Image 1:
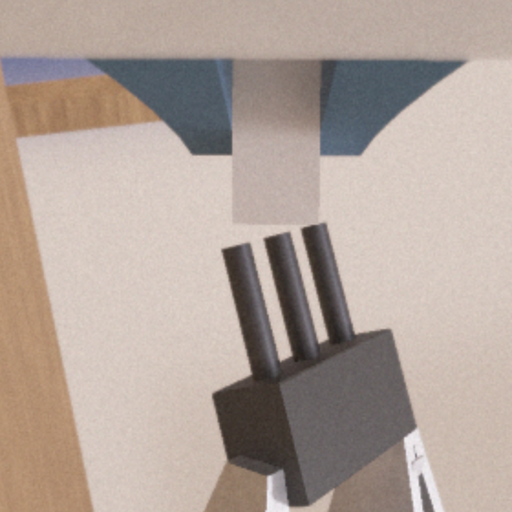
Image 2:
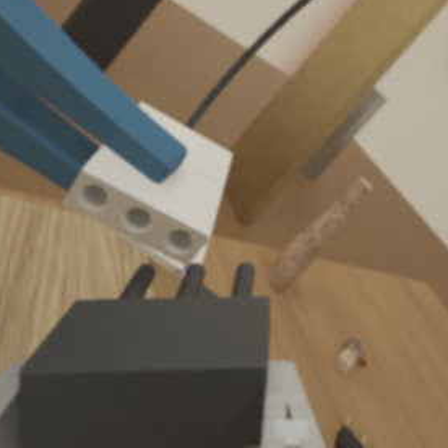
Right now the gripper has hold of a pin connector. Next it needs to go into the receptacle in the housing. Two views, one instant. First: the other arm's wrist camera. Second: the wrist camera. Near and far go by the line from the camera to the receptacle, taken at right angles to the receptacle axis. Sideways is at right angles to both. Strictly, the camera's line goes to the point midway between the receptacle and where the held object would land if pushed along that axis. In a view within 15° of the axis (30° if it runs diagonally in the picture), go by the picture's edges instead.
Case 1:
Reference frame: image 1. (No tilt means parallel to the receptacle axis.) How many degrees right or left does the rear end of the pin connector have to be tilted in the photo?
14.5° left.
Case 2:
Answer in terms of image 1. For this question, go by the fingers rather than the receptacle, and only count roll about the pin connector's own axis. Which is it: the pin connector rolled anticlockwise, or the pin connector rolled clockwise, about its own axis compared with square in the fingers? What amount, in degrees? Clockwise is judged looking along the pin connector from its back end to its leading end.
clockwise, 0.6°
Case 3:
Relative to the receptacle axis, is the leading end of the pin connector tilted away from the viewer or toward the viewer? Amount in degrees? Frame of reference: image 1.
away, 7.4°
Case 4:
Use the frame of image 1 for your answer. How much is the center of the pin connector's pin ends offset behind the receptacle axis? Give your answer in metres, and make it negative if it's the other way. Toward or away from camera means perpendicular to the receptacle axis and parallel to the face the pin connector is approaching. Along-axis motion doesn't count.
0.0184
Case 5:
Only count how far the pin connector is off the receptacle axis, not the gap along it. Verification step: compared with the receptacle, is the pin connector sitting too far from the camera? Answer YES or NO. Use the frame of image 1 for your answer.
YES
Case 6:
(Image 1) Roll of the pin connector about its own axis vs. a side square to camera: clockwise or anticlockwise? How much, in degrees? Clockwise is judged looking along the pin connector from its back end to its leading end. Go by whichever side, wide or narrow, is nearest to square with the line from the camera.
anticlockwise, 34.0°
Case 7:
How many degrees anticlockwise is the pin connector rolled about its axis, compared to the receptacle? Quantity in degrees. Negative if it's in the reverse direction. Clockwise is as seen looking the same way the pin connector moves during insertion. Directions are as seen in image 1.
32.9
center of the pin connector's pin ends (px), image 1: (276, 234)
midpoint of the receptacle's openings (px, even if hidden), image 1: (275, 209)
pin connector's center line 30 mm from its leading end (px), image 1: (321, 412)
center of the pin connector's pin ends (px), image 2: (195, 272)
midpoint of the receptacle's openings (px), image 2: (137, 220)
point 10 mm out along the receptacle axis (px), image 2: (121, 249)
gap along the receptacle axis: 0.0063 m
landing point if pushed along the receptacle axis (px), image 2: (201, 252)
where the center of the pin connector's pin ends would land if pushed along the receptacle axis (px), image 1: (276, 196)
